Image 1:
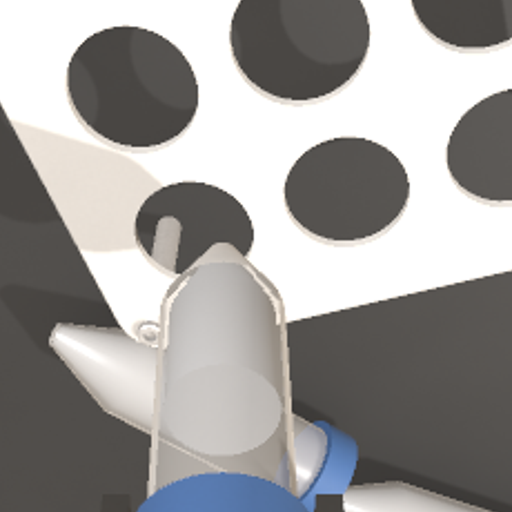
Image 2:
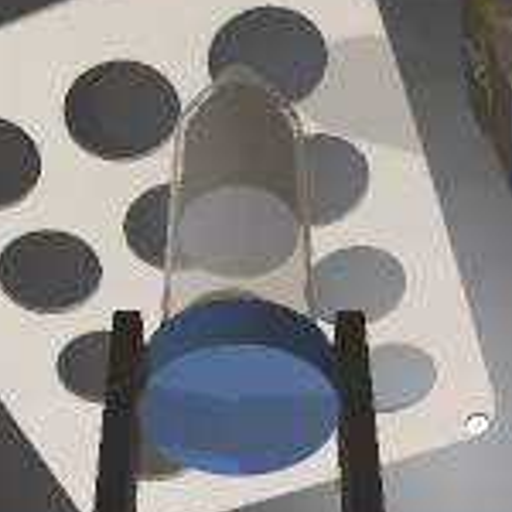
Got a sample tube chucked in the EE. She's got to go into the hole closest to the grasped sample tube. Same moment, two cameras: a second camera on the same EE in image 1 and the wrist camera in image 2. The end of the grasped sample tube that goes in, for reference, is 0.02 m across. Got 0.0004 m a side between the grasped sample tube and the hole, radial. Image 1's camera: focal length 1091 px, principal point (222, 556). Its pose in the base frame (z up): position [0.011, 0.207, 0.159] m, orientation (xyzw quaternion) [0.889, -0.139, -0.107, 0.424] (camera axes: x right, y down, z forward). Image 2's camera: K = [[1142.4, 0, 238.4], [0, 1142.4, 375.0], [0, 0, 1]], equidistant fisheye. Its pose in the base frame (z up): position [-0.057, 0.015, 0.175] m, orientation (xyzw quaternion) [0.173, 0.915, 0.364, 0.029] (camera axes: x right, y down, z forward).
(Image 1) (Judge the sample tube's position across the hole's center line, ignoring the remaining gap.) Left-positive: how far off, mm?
-5.3 mm
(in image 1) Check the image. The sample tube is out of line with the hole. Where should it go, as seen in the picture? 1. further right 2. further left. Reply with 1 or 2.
2
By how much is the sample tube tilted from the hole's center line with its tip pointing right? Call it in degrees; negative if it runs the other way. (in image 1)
-4
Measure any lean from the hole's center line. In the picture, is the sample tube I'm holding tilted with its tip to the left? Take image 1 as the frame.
Yes
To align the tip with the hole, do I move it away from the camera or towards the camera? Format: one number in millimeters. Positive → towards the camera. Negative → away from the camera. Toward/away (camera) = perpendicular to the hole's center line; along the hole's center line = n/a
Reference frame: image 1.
-0.7
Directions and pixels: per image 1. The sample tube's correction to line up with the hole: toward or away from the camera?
Away
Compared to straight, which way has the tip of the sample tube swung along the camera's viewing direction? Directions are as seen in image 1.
Away from the camera
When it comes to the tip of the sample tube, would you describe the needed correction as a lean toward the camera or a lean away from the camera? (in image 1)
Toward
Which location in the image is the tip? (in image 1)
(222, 255)
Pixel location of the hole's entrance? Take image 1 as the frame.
(194, 234)
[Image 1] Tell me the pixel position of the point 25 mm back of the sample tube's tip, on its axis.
(222, 343)
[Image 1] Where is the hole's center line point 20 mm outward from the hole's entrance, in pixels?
(183, 308)
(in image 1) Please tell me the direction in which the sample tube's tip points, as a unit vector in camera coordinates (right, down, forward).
[0.00, -0.73, 0.68]
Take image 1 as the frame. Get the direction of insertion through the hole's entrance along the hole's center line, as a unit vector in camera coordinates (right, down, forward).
[0.07, -0.78, 0.62]
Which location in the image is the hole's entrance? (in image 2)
(267, 60)
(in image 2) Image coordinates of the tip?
(238, 76)
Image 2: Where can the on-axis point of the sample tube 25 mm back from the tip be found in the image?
(238, 163)
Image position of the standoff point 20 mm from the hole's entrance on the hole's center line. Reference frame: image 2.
(279, 117)
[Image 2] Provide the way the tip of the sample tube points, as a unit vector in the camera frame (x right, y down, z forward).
[0.00, -0.73, 0.68]
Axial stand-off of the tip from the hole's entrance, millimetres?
5.5 mm
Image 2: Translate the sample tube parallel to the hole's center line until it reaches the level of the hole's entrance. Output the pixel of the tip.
(236, 61)
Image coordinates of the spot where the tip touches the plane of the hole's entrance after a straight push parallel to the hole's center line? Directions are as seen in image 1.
(224, 236)
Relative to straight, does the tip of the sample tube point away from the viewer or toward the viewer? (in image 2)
toward
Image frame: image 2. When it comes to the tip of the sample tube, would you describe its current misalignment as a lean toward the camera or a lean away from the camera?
Toward
